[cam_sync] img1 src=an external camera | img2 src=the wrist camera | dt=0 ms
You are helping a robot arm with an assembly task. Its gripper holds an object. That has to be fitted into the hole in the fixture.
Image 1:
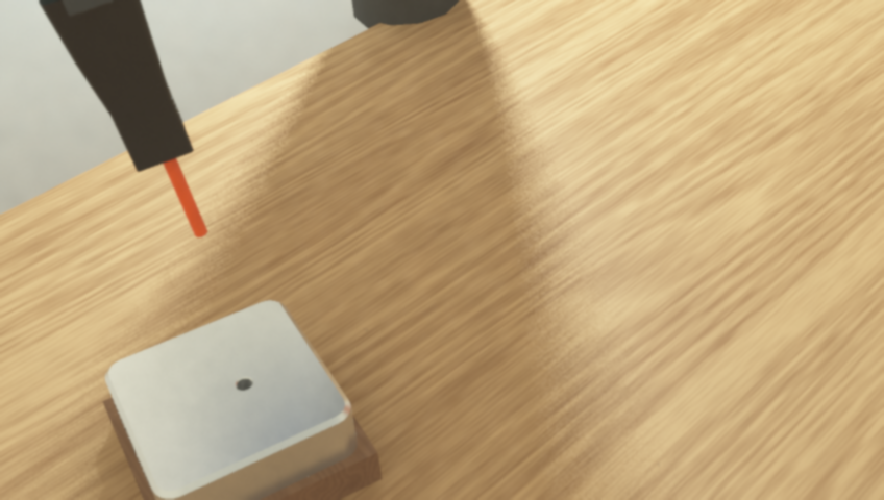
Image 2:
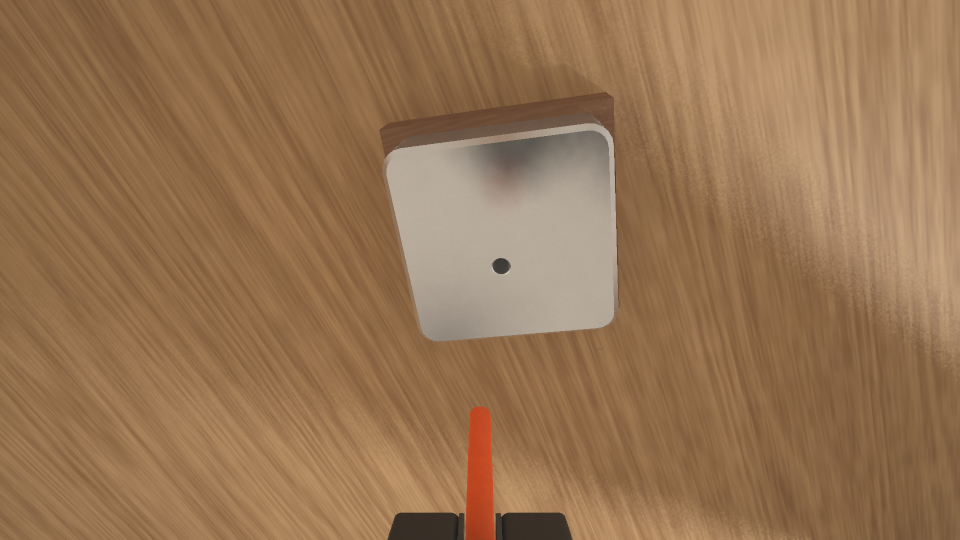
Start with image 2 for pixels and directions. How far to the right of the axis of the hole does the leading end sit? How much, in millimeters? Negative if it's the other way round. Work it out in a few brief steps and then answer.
Leading end at (479, 413), hole at (501, 266)
Gap along the axis ≈ 75.6 mm
Pushed straight in, it lands at (494, 265)
Its miss has a component of 7.0 px to the left
Scale that way ≈ 2.83 px/mm
Offset = 7.0 / 2.83 = 2.5 mm
Final answer: -2.5
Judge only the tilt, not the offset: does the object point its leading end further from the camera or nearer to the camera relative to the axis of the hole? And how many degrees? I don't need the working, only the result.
Further, 7°
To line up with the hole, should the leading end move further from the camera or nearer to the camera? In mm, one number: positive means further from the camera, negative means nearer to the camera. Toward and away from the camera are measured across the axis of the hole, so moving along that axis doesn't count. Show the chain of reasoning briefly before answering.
Image 2: leading end at (479, 413), hole at (501, 266)
Image 1: leading end at (201, 234), hole at (244, 383)
Let g be the gap along the axis, d the offset away from image 2's camera, and s the offset to the right in image 2
s ≈ -2.5 mm
In image 2 it looks 32.0 mm out along the axis: 0.43 g + 0.9 d + 0.01 s = 32.0
In image 1 it looks 51.0 mm out along the axis: 0.7 g - 0.02 d + 0.72 s = 51.0
Solving: g = 75.4 mm, d = -0.4 mm
Final answer: +0.4
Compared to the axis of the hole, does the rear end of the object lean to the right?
Yes
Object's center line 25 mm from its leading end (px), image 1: (175, 173)
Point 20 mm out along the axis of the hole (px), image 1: (233, 346)
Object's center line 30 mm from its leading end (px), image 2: (479, 527)
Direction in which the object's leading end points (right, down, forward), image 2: [0.00, -0.33, 0.94]
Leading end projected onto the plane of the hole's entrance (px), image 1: (244, 388)
